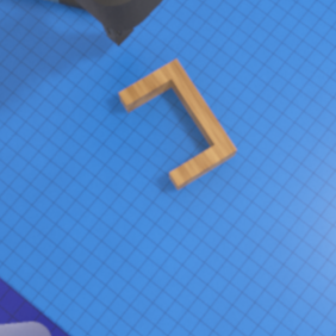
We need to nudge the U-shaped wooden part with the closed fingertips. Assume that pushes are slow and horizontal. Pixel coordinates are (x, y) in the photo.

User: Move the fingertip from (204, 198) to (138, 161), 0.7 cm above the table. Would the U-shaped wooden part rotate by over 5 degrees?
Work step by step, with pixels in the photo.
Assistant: In the photo, it goes mostly left.
The center of mass is at (185, 119).
The push's line passes below the center of mass.
Pushing left, below the center of mass, turns it clockwise.
Answer: Yes.
